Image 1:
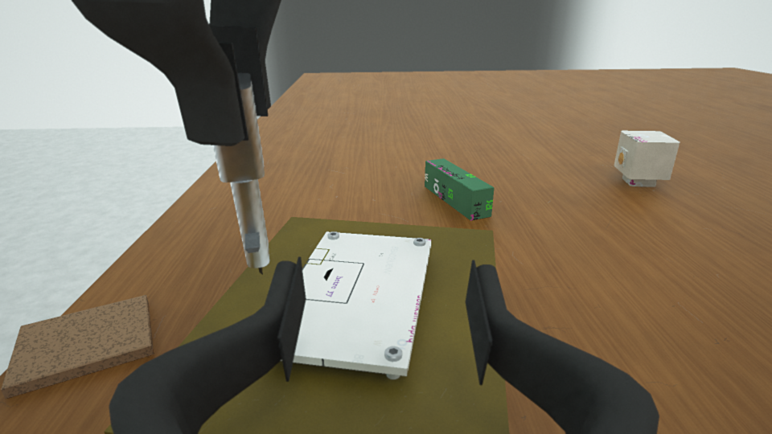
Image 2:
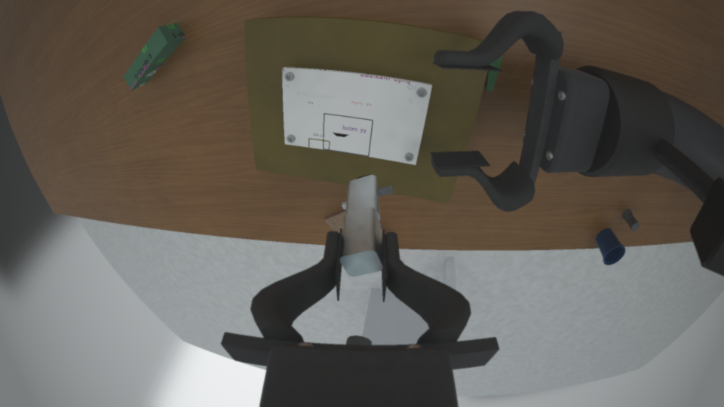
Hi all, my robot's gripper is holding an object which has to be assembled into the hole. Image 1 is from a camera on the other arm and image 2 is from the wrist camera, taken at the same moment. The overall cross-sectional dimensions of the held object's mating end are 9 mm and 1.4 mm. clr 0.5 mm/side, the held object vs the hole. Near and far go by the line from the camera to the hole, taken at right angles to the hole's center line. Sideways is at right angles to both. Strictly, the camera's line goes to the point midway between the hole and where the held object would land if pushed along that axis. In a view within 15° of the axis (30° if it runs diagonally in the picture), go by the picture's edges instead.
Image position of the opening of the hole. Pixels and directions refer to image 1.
(327, 274)
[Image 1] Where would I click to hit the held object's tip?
(260, 268)
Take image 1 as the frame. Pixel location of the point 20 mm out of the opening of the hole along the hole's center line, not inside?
(325, 234)
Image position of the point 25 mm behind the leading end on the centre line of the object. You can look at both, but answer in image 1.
(251, 218)
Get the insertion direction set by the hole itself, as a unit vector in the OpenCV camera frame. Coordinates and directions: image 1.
[0.01, 0.91, 0.42]
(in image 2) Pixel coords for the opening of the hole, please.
(340, 135)
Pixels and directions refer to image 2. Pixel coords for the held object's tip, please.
(363, 176)
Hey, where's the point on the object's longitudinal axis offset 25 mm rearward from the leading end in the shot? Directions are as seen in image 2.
(362, 197)
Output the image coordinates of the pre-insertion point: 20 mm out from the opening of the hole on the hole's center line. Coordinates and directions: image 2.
(332, 148)
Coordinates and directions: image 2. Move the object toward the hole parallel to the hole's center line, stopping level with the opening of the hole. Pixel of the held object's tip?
(366, 167)
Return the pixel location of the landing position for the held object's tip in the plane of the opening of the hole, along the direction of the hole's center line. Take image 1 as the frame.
(264, 294)
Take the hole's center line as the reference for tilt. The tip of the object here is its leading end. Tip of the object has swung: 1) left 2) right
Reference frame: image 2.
1
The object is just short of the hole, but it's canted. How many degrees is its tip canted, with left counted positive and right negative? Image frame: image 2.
+8°
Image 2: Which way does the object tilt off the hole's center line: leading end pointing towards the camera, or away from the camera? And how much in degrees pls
6 degrees away
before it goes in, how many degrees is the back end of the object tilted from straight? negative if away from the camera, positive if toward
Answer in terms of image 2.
+6°
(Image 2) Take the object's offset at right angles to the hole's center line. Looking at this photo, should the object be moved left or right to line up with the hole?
It should be moved left.
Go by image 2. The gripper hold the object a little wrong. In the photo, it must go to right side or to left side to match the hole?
Left side
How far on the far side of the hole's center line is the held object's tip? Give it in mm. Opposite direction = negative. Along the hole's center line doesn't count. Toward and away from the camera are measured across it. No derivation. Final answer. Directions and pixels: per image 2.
+15.2
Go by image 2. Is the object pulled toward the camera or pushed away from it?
pushed
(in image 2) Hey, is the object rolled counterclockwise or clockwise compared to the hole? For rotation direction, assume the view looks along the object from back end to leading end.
counterclockwise
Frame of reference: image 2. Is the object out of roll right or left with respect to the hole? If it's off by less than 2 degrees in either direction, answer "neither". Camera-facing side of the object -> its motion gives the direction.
left
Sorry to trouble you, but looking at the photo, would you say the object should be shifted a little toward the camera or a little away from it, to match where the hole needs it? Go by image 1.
away
